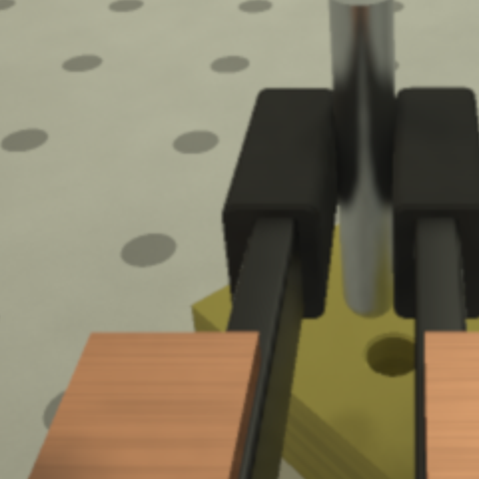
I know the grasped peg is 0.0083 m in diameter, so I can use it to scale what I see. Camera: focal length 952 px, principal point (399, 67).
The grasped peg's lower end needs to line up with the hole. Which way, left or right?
Right
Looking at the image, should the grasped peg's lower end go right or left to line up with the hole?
Right
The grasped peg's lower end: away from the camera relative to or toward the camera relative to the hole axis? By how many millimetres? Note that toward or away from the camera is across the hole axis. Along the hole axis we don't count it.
6.0 mm toward
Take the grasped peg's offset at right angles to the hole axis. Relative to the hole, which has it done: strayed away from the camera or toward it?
toward
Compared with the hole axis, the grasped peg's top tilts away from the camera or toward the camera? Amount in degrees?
0.0°
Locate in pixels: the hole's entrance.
(393, 354)
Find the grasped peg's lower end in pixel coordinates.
(370, 311)
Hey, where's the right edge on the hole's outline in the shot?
(421, 353)
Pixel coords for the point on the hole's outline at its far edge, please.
(392, 334)
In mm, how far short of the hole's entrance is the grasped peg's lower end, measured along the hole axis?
14.2 mm
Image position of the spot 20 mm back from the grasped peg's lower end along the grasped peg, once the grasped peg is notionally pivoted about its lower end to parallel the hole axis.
(367, 199)
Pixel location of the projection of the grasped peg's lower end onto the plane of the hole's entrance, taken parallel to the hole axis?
(372, 382)
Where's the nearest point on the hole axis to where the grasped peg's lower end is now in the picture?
(392, 284)
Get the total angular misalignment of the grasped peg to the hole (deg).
0.0
